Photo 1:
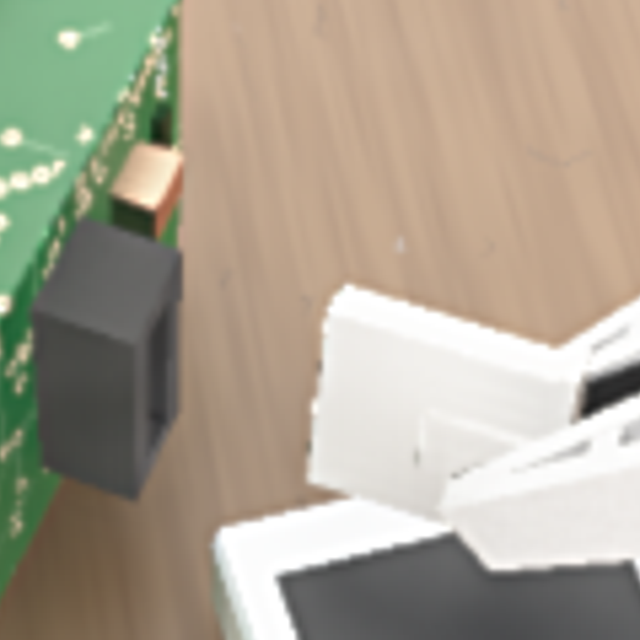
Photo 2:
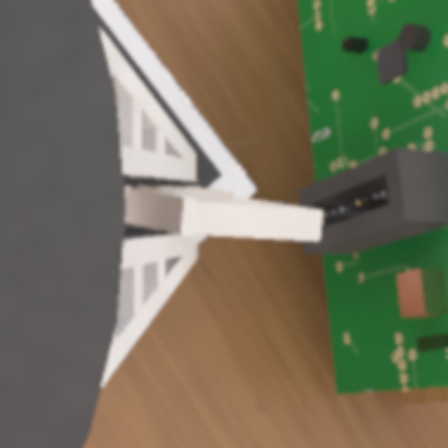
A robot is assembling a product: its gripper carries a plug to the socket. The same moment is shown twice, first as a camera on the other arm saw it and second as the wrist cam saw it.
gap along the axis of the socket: 17.0 mm
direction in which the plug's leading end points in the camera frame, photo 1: [-0.90, -0.28, 0.33]
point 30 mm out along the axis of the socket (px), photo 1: (426, 475)

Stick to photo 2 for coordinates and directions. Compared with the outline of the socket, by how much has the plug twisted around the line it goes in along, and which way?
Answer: Clockwise, 18°.

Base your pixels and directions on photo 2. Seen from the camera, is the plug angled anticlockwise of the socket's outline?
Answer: No

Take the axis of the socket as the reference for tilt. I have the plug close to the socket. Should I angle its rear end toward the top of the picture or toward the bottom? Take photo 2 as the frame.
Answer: Bottom

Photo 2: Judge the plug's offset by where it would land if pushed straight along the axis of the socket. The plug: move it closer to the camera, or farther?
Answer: Farther

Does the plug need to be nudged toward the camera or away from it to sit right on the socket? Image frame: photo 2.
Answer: Away from it

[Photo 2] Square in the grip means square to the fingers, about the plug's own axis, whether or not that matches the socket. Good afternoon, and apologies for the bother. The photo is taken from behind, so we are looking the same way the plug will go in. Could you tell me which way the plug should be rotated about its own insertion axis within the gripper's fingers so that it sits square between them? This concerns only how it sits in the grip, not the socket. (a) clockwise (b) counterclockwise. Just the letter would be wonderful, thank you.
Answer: b

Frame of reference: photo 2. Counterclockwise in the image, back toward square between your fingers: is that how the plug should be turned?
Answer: Yes
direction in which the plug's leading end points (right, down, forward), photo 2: [0.86, 0.06, 0.50]
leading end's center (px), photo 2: (281, 218)
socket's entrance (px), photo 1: (158, 380)
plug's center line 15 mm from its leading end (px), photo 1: (461, 428)
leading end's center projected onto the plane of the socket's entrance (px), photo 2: (361, 221)
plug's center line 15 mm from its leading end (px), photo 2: (205, 213)
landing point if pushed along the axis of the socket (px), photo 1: (172, 332)
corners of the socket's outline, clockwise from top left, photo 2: (310, 204), (385, 173), (389, 204), (312, 231)
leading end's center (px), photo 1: (323, 384)
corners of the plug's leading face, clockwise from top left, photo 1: (344, 283), (320, 454), (304, 481), (327, 309)

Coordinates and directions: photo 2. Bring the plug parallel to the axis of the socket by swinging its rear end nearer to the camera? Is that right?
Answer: no
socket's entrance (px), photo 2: (347, 204)
